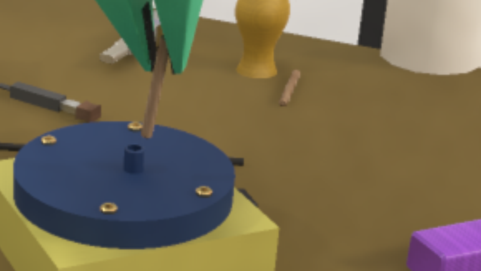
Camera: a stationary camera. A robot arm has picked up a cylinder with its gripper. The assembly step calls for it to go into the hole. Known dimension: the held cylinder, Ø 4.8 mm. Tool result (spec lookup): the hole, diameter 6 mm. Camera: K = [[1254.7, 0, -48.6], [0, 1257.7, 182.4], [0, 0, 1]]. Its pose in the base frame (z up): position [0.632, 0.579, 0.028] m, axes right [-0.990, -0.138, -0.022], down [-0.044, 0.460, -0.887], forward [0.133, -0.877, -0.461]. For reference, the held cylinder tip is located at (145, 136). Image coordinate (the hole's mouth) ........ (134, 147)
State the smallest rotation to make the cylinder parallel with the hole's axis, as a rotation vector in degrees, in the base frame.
[3, 7, 0]
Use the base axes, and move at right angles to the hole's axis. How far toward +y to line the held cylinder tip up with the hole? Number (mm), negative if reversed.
-8.1
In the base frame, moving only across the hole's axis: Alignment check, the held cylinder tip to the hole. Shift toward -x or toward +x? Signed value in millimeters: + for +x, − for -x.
4.4
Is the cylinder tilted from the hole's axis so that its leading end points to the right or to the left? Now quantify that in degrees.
Left, 7°
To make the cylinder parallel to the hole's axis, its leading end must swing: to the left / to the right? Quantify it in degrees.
Right, 7°
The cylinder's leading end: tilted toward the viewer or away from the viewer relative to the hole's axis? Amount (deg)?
Away, 3°
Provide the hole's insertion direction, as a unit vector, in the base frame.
[0.00, 0.00, -1.00]
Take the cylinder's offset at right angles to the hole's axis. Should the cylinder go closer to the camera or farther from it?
Farther
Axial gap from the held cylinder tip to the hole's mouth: 9.3 mm
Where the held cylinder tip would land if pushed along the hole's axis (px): (144, 156)
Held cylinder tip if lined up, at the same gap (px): (135, 128)
